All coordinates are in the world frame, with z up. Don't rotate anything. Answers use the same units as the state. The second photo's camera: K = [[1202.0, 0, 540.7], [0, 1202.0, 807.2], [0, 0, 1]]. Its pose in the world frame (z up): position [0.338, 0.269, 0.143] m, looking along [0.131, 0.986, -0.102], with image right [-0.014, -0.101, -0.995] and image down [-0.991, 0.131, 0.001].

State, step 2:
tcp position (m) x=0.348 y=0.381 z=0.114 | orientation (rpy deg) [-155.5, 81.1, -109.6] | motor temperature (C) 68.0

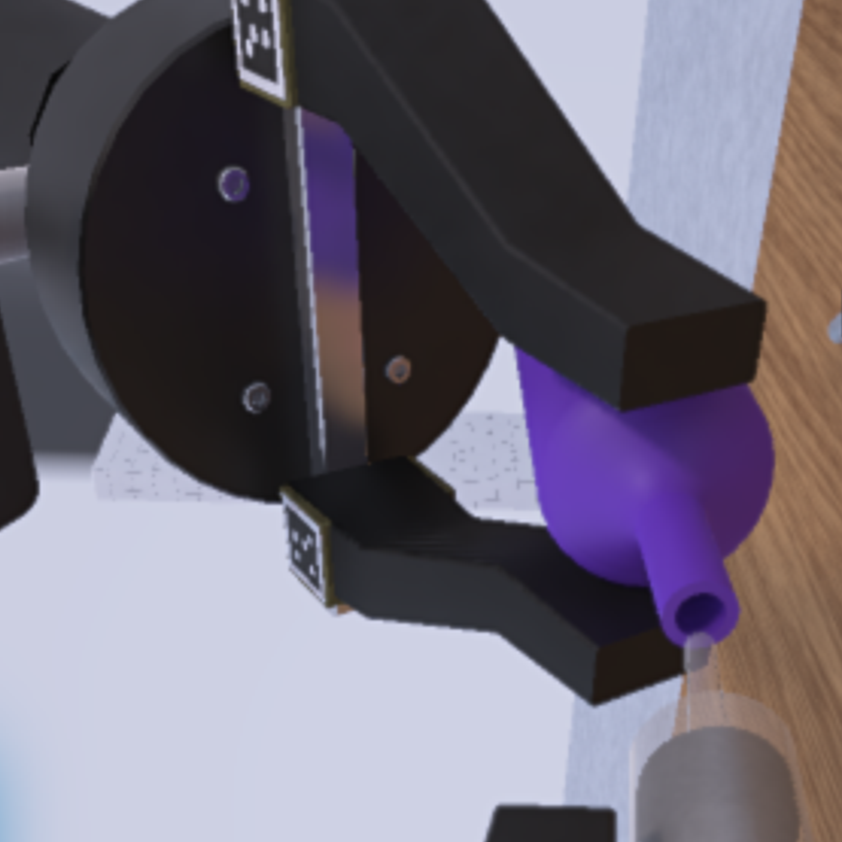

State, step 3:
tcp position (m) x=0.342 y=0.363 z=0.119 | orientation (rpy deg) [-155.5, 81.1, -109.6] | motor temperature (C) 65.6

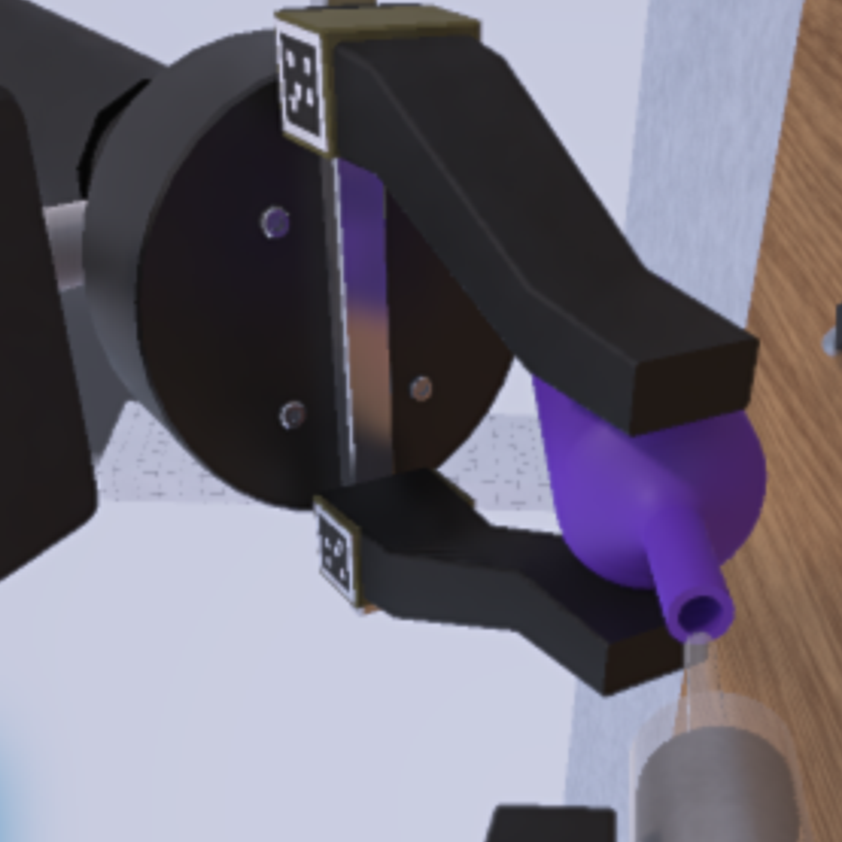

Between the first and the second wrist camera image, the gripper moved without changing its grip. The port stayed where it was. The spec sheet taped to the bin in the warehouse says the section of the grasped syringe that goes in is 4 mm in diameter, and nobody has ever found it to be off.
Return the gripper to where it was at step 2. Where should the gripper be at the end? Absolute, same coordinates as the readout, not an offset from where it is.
x=0.348 y=0.381 z=0.114
